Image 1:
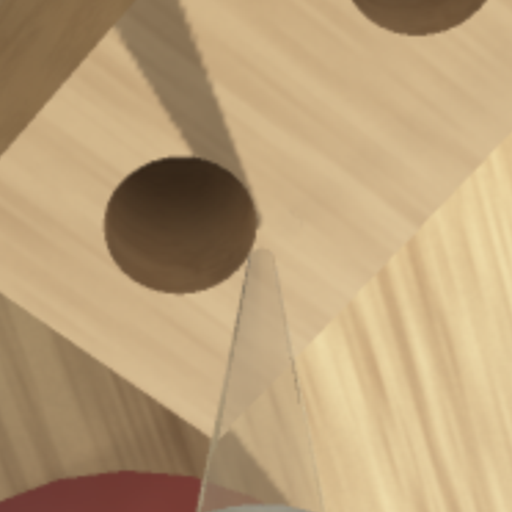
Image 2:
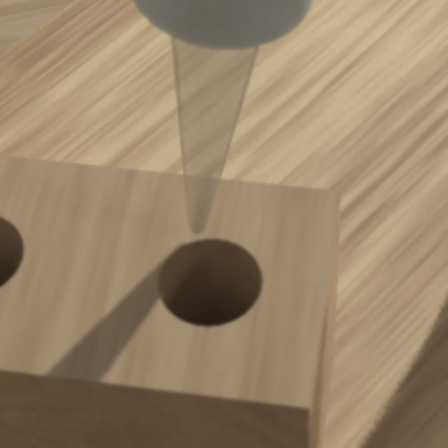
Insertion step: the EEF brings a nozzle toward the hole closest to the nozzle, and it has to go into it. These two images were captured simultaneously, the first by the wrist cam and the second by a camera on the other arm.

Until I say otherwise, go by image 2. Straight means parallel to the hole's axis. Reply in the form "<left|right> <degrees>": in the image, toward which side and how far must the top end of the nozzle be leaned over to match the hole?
left 7
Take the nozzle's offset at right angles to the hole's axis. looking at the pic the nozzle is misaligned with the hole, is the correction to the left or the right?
to the right
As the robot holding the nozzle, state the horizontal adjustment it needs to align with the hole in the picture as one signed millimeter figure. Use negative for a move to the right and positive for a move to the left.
-0.8 mm
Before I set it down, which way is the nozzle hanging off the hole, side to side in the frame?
Left
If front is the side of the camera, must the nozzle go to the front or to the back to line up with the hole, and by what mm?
To the front, 7.0 mm.
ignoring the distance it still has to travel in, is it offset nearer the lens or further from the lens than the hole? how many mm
further from the lens, 7.0 mm
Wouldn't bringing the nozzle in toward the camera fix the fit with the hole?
Yes
